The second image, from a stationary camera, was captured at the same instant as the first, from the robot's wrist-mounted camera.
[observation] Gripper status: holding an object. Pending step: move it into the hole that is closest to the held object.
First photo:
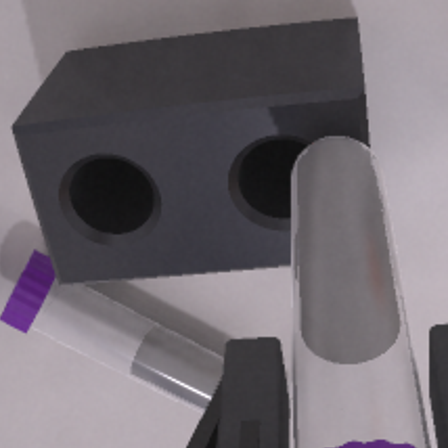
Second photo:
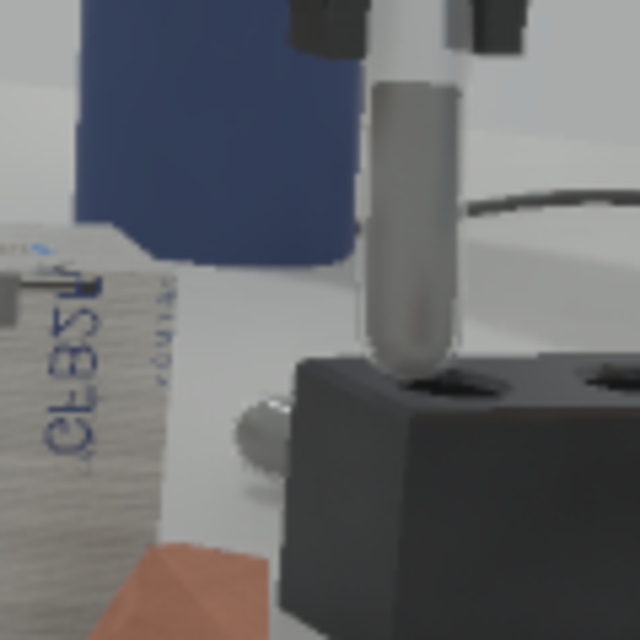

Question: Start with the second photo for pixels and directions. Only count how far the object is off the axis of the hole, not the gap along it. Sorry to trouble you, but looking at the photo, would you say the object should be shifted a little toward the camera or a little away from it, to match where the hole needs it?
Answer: away

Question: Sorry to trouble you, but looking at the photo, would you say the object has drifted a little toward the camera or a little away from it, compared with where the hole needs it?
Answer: toward

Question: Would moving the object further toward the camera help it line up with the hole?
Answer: No

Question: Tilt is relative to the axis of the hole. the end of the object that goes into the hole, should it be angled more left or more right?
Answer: left

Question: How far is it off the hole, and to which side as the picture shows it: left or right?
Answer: 6 mm to the left

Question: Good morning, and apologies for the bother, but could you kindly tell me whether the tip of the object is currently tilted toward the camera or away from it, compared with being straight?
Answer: Toward
